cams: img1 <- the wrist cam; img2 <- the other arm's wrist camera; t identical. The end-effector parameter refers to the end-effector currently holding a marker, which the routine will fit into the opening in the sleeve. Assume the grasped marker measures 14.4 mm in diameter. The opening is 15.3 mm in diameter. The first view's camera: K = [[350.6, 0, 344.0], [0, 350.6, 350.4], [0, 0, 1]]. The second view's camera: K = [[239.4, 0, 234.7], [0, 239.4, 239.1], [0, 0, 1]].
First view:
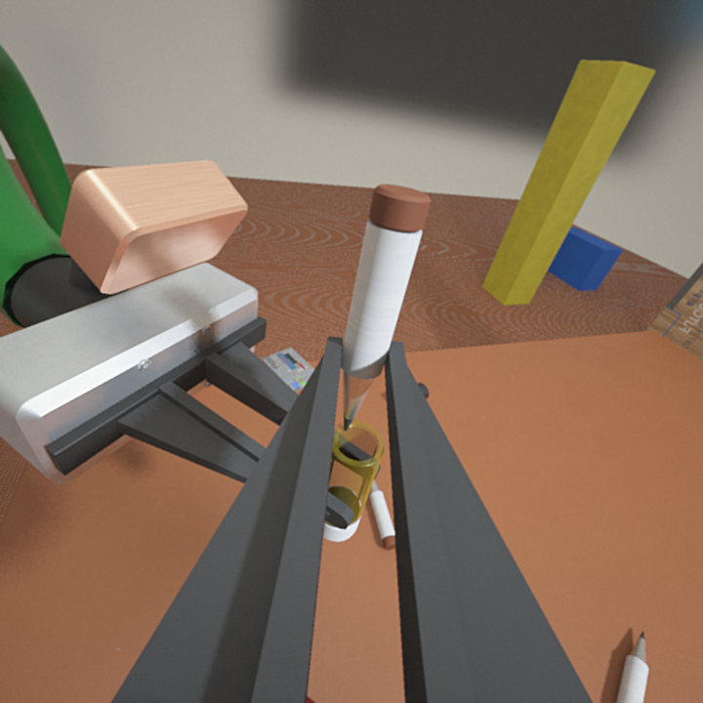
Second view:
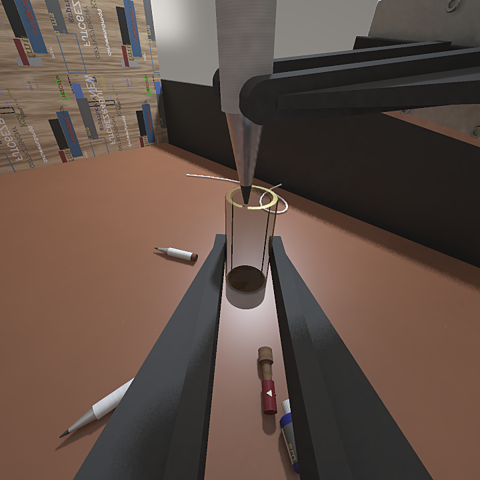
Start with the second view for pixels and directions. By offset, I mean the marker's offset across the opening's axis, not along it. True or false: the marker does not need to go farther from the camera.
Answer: False
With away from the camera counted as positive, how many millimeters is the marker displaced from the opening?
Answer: -6 mm
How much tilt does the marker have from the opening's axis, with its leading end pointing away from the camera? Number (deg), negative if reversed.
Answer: 1
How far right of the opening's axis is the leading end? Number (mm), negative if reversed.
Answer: -2
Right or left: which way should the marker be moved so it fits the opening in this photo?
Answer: right
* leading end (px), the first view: (345, 429)
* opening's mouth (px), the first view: (357, 441)
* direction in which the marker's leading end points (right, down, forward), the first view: [-0.16, 0.81, 0.56]
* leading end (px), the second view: (246, 203)
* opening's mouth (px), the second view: (251, 196)
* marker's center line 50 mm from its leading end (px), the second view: (245, 21)
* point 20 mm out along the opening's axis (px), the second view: (255, 143)
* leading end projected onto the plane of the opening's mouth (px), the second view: (246, 203)
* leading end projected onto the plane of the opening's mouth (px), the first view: (345, 429)
